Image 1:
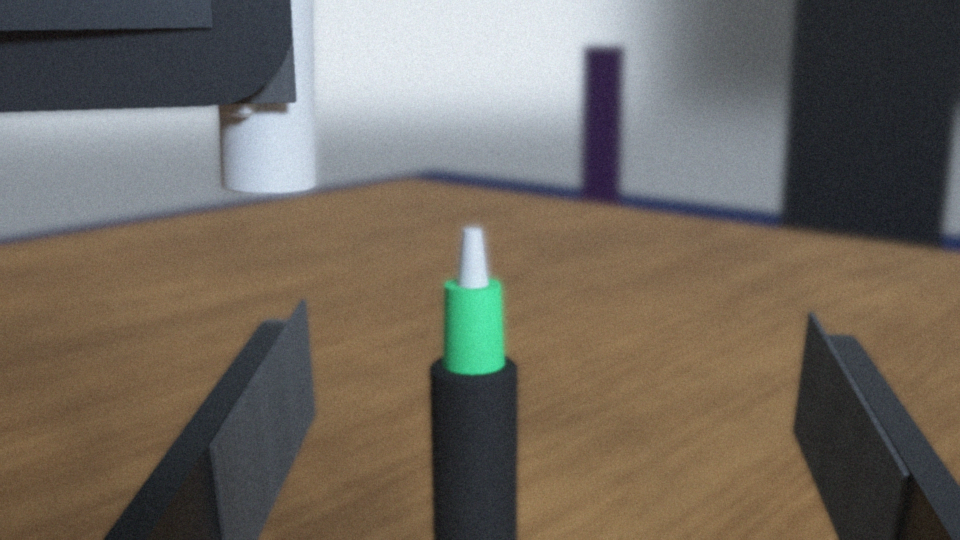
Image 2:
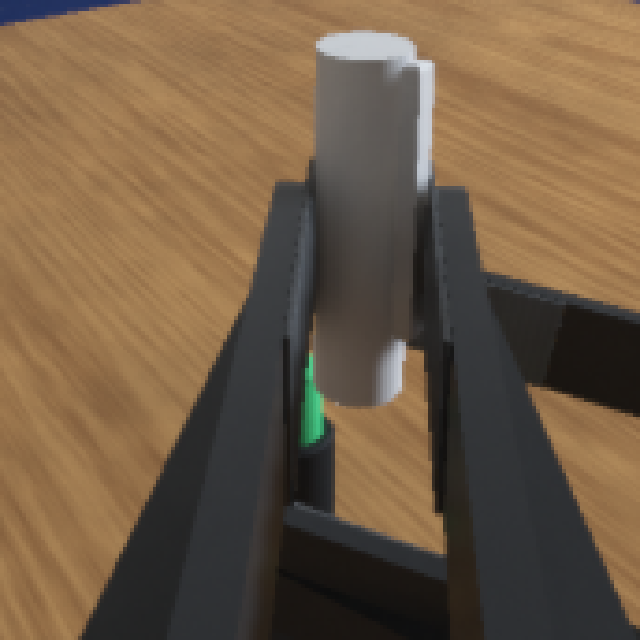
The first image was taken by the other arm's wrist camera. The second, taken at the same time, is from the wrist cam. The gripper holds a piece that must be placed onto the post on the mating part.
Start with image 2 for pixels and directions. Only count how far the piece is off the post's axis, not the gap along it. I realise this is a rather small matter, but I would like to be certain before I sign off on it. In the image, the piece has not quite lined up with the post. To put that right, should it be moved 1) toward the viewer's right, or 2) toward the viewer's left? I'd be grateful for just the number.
2
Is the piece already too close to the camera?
Yes
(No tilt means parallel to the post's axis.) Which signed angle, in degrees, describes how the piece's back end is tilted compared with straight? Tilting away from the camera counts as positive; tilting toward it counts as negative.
+2°
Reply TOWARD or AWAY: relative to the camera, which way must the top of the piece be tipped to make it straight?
TOWARD
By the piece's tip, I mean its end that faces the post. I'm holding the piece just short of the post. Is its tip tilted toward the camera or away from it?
Toward the camera.
